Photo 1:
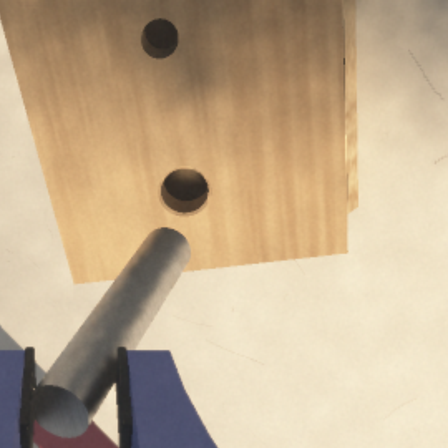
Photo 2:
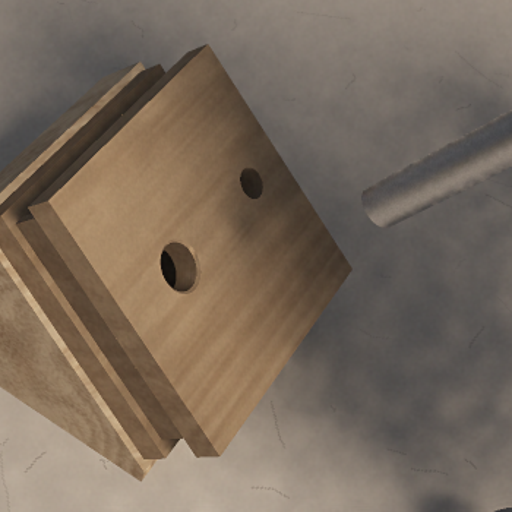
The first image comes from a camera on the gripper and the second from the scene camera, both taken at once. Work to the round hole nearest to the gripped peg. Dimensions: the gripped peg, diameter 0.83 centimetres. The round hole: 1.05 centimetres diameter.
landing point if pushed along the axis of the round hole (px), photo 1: [185, 149]
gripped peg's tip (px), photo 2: [378, 207]
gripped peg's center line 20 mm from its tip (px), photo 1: [127, 309]
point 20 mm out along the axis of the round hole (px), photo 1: [177, 235]

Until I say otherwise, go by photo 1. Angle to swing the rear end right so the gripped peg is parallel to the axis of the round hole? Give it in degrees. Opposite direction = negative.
+12.4

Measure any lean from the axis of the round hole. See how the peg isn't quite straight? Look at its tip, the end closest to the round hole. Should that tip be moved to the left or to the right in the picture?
Left
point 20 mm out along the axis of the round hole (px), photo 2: [254, 250]
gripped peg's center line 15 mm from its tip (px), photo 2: [443, 173]
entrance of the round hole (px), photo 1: [184, 192]

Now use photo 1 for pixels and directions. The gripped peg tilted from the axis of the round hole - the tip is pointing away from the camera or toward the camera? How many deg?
0.3 degrees away
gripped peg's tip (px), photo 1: [167, 250]
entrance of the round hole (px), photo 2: [180, 266]
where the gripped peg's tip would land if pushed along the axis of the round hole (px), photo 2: [206, 246]
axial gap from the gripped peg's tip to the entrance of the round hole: 43.1 mm

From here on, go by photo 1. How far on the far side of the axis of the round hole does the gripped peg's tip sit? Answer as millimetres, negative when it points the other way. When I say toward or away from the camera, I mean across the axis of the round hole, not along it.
-9.6

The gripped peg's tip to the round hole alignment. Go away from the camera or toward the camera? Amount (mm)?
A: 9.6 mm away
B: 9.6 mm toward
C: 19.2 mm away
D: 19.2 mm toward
A
